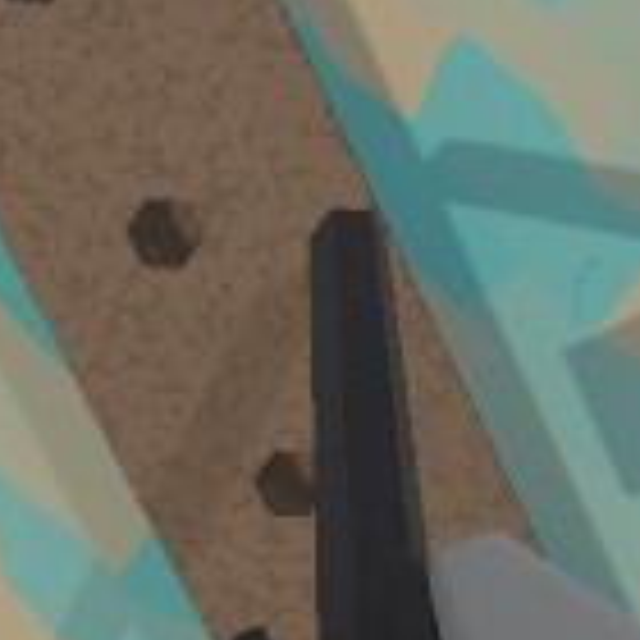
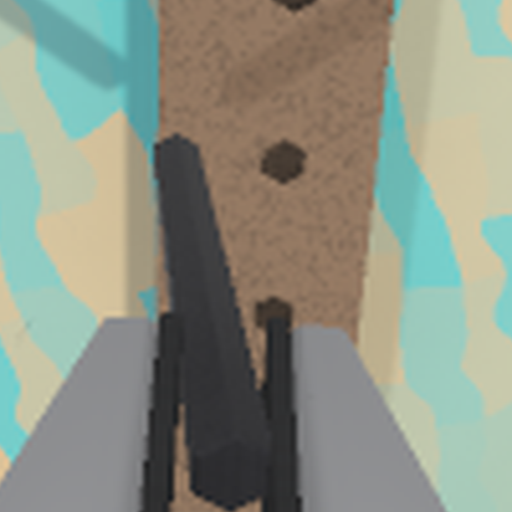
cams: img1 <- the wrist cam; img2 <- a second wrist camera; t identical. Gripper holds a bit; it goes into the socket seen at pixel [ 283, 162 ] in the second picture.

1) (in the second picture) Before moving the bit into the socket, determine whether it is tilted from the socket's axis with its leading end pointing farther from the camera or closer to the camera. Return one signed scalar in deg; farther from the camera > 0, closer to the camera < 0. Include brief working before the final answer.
If it were straight, the bit would be seen about 25° from end-on
It's seen about 16° from end-on
Its tail end leans 25 - 16 = 9° closer to the camera, so its leading end points farther from the camera
So: 9
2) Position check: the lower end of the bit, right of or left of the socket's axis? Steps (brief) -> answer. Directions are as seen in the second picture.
Leading end at (175, 156), socket at (283, 162)
Gap along the axis ≈ 11.2 mm
Pushed straight in, it lands at (179, 122)
Its miss has a component of 104.9 px left
Scale that way ≈ 7.17 px/mm
Offset = 104.9 / 7.17 = 14.6 mm
So: Left
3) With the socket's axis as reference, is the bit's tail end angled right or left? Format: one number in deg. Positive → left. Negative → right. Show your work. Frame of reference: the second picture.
Leading end at (175, 156)
50 mm back along its center line: (202, 304)
If it were straight, that would be at (151, 383)
The difference has a component of 52.3 px right
At about 10.84 px/mm, that's 52.3 / 10.84 = 4.8 mm
Its tail end leans asin(4.8 / 50) = 6° that way, so its leading end points left
So: -6
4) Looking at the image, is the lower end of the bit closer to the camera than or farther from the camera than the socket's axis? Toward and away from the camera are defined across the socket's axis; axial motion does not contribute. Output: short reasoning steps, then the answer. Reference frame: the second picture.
Leading end at (175, 156), socket at (283, 162)
Gap along the axis ≈ 11.2 mm
Pushed straight in, it lands at (179, 122)
Its miss has a component of 38.7 px closer to the camera
Scale that way ≈ 6.5 px/mm
Offset = 38.7 / 6.5 = 6.0 mm
So: Closer
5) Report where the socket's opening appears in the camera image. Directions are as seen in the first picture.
(164, 233)
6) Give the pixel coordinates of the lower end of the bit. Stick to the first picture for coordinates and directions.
(348, 239)
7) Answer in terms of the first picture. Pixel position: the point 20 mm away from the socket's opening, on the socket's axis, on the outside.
(149, 278)
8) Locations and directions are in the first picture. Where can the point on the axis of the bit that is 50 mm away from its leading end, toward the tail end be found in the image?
(372, 558)
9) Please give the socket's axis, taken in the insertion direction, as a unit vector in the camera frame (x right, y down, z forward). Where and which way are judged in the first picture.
[0.00, -0.22, 0.98]
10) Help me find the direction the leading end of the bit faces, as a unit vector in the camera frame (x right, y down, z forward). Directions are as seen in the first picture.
[0.01, -0.40, 0.92]
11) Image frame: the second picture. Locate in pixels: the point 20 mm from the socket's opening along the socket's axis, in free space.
(289, 230)
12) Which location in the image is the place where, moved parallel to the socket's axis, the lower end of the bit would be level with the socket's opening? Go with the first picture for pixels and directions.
(342, 217)
